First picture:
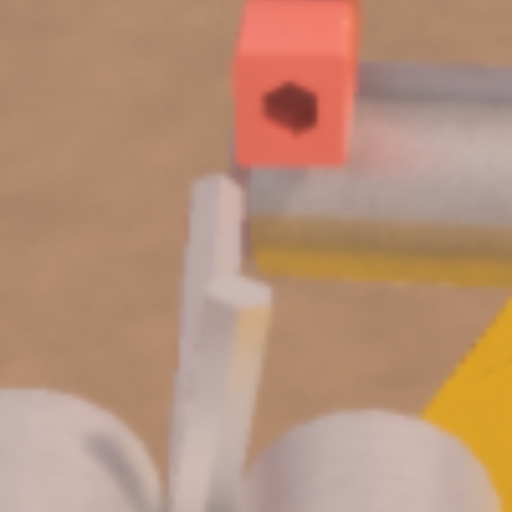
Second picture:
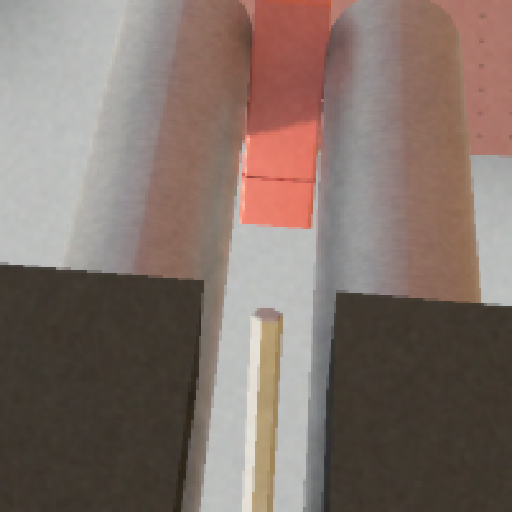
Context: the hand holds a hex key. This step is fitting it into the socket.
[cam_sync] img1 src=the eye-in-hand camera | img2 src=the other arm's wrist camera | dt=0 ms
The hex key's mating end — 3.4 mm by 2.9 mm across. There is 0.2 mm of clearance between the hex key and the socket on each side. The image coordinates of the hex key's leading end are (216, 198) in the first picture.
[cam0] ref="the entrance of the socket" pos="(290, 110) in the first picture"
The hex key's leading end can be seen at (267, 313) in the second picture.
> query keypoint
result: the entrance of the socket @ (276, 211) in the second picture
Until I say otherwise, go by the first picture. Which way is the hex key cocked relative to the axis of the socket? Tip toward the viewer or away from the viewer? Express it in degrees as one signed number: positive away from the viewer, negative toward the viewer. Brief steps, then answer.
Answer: Tip at (216, 198)
30 mm back along its center line: (199, 440)
If it were straight, that would be at (173, 426)
The difference has a component of 9.3 px away from the viewer
At about 17.54 px/mm, that's 9.3 / 17.54 = 0.5 mm
Its back end leans asin(0.5 / 30) = 1° that way, so its tip points toward the viewer
=> -1
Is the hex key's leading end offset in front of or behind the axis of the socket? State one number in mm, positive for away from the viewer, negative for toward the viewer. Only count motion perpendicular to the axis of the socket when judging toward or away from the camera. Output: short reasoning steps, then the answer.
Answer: The first picture: tip at (216, 198), socket at (290, 110)
The second picture: tip at (267, 313), socket at (276, 211)
Let g be the gap along the axis, d the offset away from the first picture's camera, and s the offset to the right in the first picture
s ≈ -3.5 mm
In the first picture it looks 5.6 mm out along the axis: 0.37 g + 0.93 d + 0.02 s = 5.6
In the second picture it looks 10.8 mm out along the axis: 0.9 g - 0.08 d + 0.43 s = 10.8
Solving: g = 13.7 mm, d = 0.6 mm
=> 0.6
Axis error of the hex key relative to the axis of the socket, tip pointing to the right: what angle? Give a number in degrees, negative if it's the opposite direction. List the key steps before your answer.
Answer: Tip at (216, 198)
30 mm back along its center line: (199, 440)
If it were straight, that would be at (173, 426)
The difference has a component of 28.6 px to the right
At about 19.61 px/mm, that's 28.6 / 19.61 = 1.5 mm
Its back end leans asin(1.5 / 30) = 3° that way, so its tip points to the left
=> -3
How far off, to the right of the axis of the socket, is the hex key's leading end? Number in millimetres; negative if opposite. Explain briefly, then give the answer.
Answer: Tip at (216, 198), socket at (290, 110)
Gap along the axis ≈ 13.8 mm
Pushed straight in, it lands at (232, 110)
Its miss has a component of 56.8 px to the left
Scale that way ≈ 16.42 px/mm
Offset = 56.8 / 16.42 = 3.5 mm
=> -3.5
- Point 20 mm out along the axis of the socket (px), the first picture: (270, 241)
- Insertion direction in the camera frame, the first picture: [0.10, -0.47, 0.88]
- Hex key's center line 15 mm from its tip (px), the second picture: (260, 438)
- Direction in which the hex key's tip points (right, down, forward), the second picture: [0.04, -0.95, -0.32]
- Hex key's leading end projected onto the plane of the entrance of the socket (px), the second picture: (276, 196)
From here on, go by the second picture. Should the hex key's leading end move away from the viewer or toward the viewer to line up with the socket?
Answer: Toward
